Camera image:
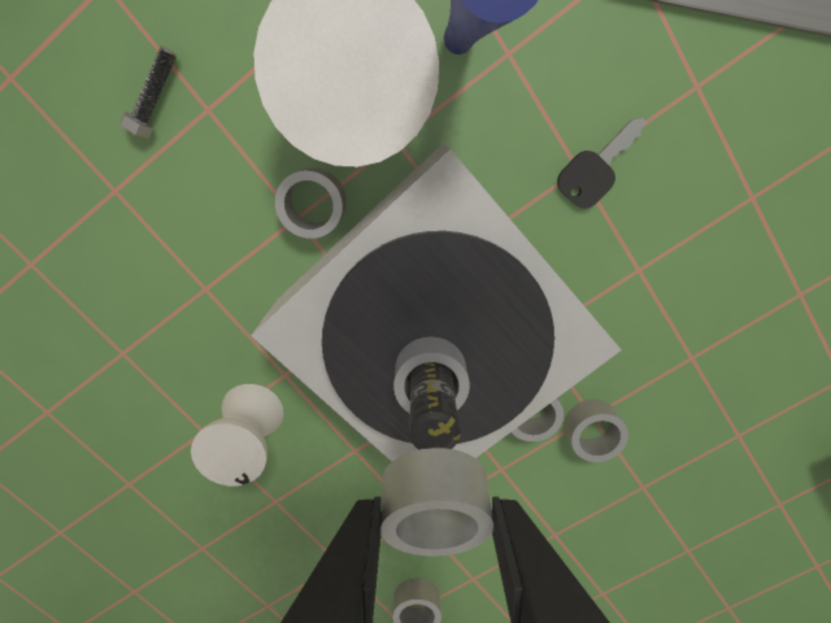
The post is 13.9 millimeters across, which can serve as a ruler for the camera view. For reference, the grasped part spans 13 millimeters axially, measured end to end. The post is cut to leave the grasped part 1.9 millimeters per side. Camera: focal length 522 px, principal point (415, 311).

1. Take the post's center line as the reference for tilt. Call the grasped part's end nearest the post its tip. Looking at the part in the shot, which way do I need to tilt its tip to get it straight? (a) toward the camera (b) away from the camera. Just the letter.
b
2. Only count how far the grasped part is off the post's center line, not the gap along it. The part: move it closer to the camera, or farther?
Farther
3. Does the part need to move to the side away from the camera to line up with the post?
Yes
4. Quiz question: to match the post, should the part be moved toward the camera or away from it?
Away from it
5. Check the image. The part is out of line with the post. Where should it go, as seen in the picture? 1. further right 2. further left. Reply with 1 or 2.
1
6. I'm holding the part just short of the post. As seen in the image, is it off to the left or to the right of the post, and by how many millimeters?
To the left, 1 mm
